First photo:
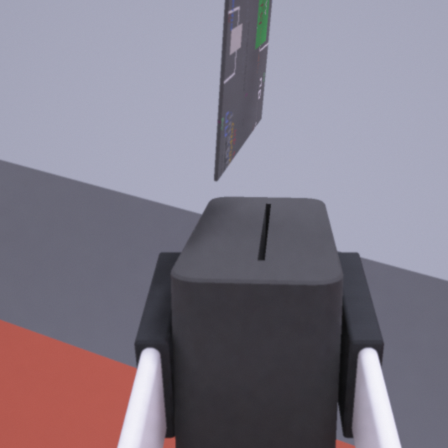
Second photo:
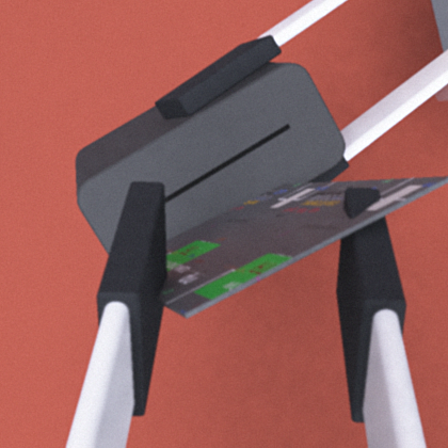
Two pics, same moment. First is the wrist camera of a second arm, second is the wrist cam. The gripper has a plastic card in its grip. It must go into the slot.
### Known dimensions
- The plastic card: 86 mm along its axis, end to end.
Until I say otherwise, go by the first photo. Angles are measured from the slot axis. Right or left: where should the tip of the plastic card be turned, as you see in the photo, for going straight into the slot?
right
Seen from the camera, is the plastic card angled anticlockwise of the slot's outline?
No
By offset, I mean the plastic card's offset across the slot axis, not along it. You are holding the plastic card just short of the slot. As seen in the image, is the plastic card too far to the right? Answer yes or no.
No
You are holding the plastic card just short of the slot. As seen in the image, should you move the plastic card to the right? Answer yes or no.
Yes
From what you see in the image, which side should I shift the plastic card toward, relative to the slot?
The right
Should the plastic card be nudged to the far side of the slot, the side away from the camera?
No
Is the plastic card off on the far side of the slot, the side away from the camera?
Yes
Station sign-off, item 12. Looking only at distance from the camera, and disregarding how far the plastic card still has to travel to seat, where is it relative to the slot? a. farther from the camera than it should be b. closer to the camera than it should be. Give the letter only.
a
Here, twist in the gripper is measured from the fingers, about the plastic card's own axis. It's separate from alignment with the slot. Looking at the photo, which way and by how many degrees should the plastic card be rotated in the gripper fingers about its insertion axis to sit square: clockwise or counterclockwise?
clockwise, 26°
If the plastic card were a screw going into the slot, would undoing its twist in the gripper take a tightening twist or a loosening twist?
It would take a tightening twist of 26 degrees.
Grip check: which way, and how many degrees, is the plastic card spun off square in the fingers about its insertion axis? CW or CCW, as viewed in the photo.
CCW 26°
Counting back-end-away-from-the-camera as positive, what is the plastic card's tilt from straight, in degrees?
-11 degrees
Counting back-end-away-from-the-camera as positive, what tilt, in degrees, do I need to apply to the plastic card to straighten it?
11 degrees
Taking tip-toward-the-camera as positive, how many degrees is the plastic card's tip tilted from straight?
-11 degrees
